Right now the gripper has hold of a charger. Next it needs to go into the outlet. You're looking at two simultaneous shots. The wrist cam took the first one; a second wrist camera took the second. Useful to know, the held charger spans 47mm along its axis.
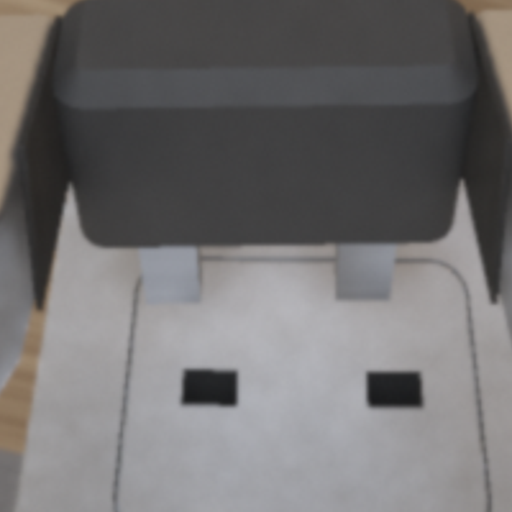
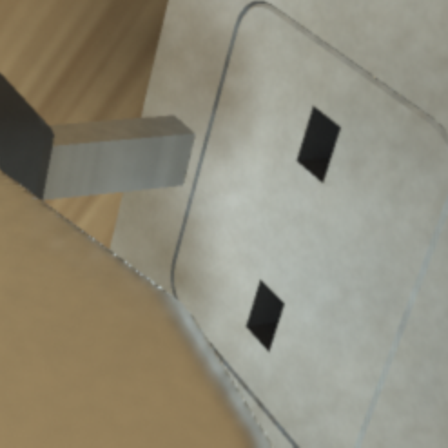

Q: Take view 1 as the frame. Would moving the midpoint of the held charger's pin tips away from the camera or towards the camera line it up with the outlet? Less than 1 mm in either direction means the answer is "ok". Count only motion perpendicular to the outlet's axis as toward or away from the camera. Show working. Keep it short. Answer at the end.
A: View 1: tip at (268, 288), outlet at (302, 388)
View 2: tip at (162, 236), outlet at (290, 233)
Let g be the gap along the axis, d the offset away from view 1's camera, and s the offset to the right in view 1
s ≈ -4.1 mm
In view 1 it looks 10.6 mm out along the axis: 0.41 g + 0.91 d + 0.03 s = 10.6
In view 2 it looks 13.3 mm out along the axis: 0.79 g + 0.47 d - 0.39 s = 13.3
Solving: g = 10.7 mm, d = 7.0 mm
Final answer: towards
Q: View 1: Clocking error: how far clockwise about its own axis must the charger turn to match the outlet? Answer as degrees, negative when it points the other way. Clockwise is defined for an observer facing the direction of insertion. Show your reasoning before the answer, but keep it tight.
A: Across its tip, its midline runs from (148, 290) to (388, 286)
Matched to the outlet, that would run from (148, 287) to (388, 289)
So it's rolled about 1° counterclockwise
Final answer: 1
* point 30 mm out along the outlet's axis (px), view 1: (306, 257)
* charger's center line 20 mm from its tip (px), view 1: (267, 192)
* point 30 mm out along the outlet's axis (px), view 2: (38, 264)
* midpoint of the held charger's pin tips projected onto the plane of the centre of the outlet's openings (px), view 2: (242, 227)
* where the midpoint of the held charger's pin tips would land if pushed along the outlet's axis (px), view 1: (268, 331)
